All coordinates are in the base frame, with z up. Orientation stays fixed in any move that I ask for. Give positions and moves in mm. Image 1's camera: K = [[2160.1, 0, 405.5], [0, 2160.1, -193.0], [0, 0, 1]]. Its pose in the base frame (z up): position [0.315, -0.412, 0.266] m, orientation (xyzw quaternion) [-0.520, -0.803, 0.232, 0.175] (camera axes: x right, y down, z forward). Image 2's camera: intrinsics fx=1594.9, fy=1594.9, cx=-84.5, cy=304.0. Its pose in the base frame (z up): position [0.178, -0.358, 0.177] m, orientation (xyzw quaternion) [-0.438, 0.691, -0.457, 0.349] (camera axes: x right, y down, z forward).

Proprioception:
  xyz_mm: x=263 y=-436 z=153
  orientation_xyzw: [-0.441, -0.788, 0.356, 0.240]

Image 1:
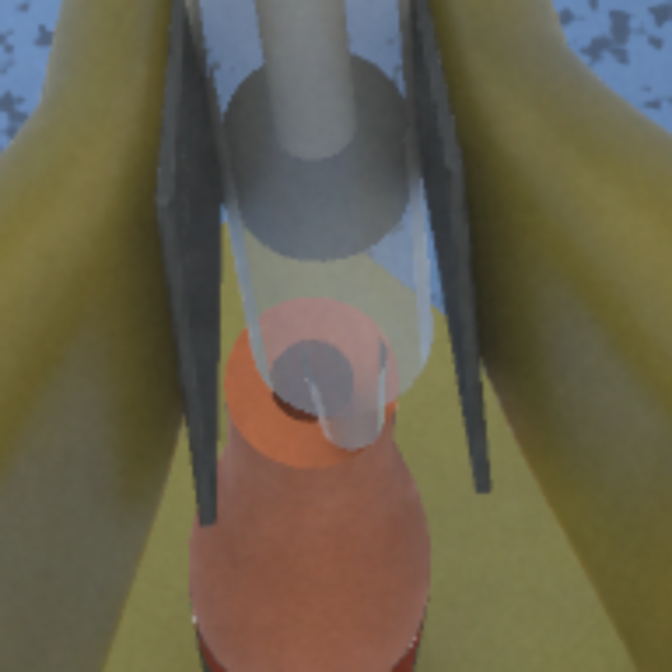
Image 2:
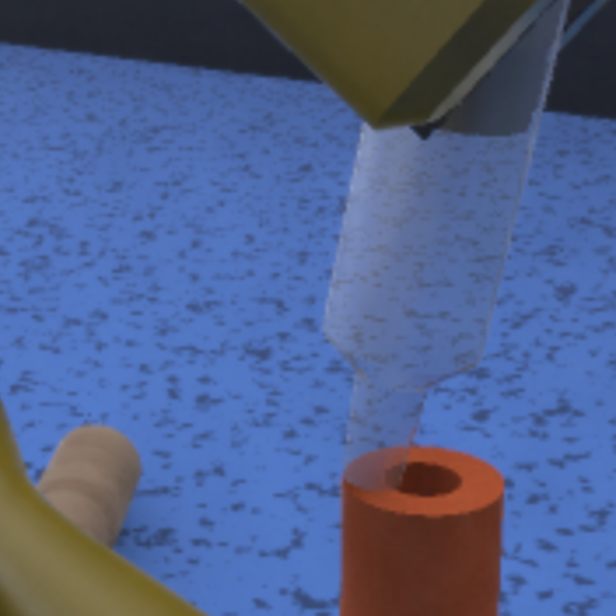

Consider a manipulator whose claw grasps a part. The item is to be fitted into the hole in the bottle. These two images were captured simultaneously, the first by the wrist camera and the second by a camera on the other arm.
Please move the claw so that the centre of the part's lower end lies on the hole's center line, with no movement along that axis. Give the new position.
x=262 y=-440 z=153
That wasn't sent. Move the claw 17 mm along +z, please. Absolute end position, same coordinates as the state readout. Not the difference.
x=263 y=-436 z=170
